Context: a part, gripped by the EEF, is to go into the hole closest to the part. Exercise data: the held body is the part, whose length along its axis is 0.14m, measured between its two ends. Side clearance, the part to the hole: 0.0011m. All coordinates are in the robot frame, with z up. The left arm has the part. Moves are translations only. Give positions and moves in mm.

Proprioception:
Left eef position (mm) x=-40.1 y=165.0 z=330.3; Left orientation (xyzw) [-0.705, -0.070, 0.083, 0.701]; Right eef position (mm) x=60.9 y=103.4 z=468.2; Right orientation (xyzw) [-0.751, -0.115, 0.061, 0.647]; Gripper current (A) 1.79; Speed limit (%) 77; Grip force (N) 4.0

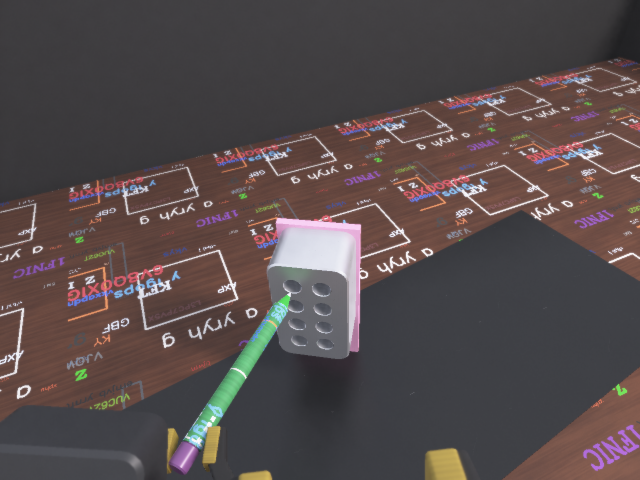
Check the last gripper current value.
1.79 A
